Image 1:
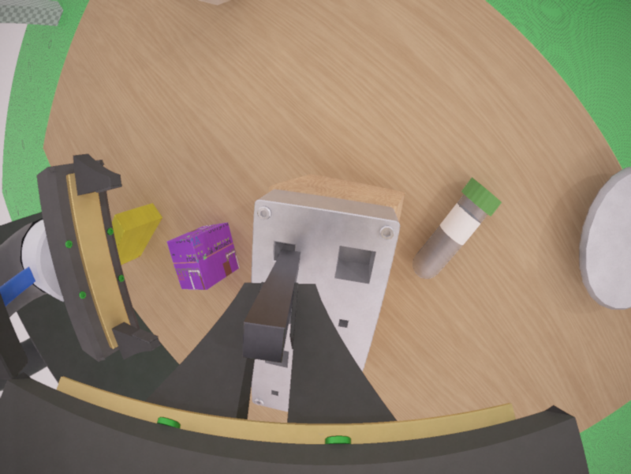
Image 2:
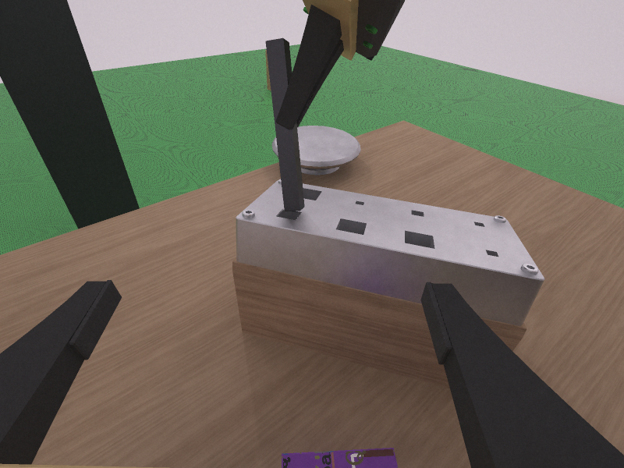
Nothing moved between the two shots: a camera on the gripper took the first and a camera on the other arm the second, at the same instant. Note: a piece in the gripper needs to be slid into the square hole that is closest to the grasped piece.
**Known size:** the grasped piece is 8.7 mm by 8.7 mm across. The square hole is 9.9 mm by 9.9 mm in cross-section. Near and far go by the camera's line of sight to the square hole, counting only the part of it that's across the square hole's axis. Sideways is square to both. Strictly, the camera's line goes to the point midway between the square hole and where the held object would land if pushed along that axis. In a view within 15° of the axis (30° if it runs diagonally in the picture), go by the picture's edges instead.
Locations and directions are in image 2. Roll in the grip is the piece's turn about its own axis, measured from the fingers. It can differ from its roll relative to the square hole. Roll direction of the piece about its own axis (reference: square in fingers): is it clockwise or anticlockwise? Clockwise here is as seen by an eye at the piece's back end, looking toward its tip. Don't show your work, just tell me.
Clockwise
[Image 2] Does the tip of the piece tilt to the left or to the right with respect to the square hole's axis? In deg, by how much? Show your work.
Tip at (294, 209)
50 mm back along its center line: (284, 110)
If it were straight, that would be at (302, 111)
The difference has a component of 17.8 px to the left
At about 2.1 px/mm, that's 17.8 / 2.1 = 8.5 mm
Its back end leans asin(8.5 / 50) = 10° that way, so its tip points to the right
Final answer: Right, 10°
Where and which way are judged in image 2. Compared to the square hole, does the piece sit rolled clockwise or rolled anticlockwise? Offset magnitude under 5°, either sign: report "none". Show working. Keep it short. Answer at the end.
Across its tip, its midline runs from (287, 209) to (302, 209)
Matched to the square hole, that would run from (287, 209) to (302, 209)
So it's rolled about 0°
Final answer: none
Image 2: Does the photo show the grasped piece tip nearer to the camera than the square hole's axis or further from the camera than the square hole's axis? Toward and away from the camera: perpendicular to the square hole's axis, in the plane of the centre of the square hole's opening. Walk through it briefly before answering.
Image 2: tip at (294, 209), square hole at (289, 214)
Image 1: tip at (290, 259), square hole at (284, 253)
Let g be the gap along the axis, d the offset away from image 2's camera, and s the offset to the right in image 2
s ≈ 2.8 mm
In image 2 it looks 2.8 mm out along the axis: 0.91 g + 0.42 d = 2.8
In image 1 it looks 0.9 mm out along the axis: 0.46 g - 0.59 d + 0.67 s = 0.9
Solving: g = 1.7 mm, d = 3.0 mm
Final answer: Further
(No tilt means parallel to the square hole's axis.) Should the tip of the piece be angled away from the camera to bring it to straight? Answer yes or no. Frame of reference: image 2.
yes
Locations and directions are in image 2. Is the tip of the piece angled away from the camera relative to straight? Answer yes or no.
no
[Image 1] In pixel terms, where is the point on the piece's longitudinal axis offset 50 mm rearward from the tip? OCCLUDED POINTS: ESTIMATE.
(278, 295)
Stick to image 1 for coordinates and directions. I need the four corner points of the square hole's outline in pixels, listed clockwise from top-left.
(274, 241), (295, 245), (293, 264), (273, 260)
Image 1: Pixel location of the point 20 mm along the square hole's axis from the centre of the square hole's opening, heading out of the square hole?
(271, 271)
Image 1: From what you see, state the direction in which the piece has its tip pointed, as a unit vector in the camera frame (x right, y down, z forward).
[-0.01, -0.15, 0.99]
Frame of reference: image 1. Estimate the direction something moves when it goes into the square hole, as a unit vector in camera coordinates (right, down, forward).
[0.15, -0.33, 0.93]
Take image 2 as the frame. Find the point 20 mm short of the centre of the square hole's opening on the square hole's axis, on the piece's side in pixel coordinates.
(291, 177)
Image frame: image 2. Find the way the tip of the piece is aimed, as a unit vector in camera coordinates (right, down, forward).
[0.09, 0.96, 0.28]
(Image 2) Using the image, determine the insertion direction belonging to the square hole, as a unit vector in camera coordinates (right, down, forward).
[-0.09, 0.89, 0.46]
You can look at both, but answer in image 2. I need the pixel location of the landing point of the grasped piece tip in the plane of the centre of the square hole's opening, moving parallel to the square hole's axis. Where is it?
(294, 212)
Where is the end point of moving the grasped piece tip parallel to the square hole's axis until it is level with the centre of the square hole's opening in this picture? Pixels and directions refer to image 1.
(291, 258)
